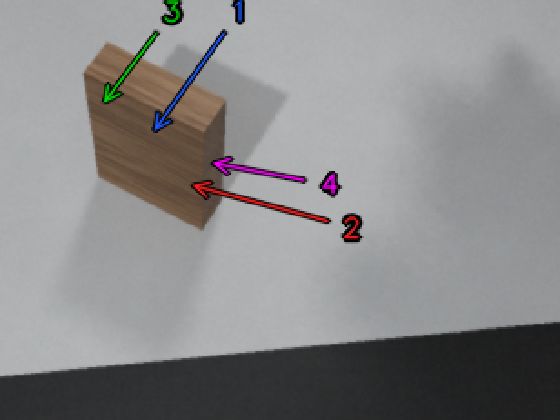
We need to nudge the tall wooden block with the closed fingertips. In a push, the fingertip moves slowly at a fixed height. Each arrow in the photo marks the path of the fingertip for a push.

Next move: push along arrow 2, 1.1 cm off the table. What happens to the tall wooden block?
It slides along with almost no turn.
